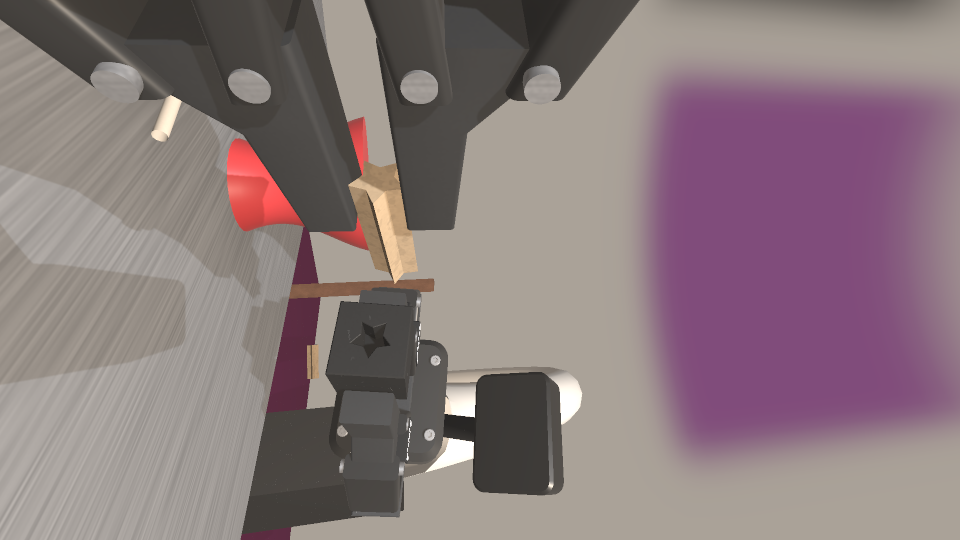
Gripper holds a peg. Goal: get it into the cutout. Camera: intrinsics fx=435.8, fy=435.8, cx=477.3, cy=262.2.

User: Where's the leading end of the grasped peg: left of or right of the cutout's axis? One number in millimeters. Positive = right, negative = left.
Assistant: 9.8

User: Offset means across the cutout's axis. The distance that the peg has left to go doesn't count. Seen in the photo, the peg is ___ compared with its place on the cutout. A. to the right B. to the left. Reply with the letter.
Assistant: A

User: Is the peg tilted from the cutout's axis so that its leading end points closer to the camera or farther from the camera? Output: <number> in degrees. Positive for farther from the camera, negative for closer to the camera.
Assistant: 0.9

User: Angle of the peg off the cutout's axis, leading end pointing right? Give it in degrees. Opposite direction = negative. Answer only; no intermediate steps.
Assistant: 4.2

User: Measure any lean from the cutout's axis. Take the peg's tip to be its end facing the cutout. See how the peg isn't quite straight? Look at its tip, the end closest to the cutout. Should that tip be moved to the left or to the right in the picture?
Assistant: Left

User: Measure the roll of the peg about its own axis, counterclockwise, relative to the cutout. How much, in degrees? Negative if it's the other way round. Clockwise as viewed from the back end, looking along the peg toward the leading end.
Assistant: -0.3

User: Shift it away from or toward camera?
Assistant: Toward

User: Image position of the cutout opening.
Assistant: (371, 337)

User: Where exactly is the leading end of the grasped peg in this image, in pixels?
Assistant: (397, 264)

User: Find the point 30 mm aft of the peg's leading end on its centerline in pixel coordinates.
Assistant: (379, 186)

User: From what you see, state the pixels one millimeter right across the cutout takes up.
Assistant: 3.6

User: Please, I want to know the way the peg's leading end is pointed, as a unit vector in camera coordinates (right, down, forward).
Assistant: [-0.05, 0.49, 0.87]

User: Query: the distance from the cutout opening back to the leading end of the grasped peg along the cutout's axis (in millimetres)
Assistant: 28.6 mm

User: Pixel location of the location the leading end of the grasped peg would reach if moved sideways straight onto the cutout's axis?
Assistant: (359, 293)

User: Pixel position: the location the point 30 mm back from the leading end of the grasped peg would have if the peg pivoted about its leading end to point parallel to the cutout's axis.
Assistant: (390, 182)

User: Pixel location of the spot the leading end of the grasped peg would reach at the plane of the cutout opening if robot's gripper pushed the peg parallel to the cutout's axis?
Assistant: (401, 312)
